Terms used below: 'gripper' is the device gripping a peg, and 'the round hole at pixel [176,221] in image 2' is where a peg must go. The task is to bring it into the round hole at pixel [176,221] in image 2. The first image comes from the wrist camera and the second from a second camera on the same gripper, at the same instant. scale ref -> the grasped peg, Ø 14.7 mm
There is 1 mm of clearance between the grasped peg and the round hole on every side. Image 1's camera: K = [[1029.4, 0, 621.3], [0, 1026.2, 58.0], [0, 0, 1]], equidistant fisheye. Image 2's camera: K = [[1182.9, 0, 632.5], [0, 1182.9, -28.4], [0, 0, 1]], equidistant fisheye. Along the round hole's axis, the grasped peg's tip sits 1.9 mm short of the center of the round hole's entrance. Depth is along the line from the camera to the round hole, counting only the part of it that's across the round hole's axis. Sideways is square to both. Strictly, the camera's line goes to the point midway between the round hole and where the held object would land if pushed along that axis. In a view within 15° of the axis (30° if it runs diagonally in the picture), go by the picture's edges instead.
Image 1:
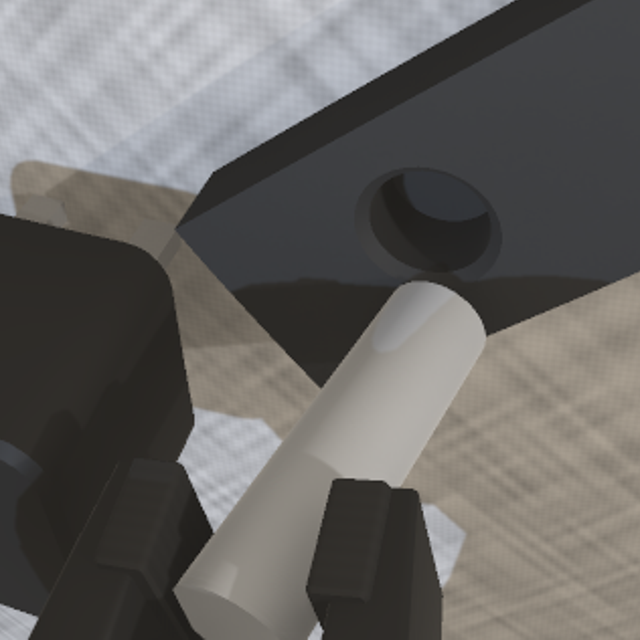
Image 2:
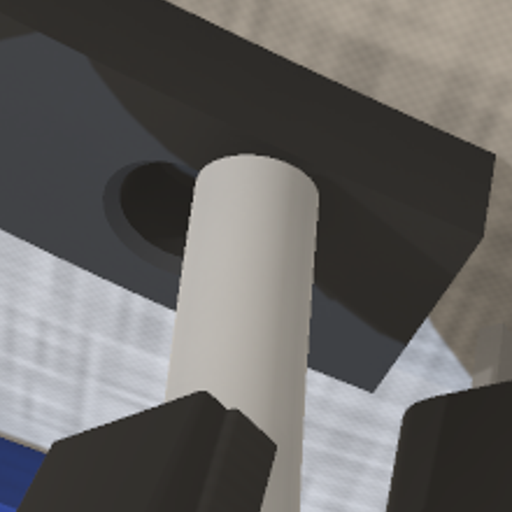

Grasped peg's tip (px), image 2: [257, 193]
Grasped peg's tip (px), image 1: [436, 323]

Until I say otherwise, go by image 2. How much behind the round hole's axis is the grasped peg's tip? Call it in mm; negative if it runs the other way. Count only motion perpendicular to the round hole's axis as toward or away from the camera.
-12.5

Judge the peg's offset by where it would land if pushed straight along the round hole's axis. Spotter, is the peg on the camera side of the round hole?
Yes

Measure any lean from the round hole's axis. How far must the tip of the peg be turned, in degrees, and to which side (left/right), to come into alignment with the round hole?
11.3 degrees, right

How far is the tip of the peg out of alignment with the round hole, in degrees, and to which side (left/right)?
11.3 degrees, left
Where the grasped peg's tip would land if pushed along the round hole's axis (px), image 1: [439, 315]

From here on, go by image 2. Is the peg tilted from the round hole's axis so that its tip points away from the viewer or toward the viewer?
Toward

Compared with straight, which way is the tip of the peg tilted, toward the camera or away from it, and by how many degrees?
Toward the camera, 7.8°
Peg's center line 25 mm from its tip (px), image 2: [236, 383]
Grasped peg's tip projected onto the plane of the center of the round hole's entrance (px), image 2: [261, 182]
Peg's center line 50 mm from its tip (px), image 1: [251, 598]
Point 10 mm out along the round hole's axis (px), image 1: [411, 277]
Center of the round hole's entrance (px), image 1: [427, 230]
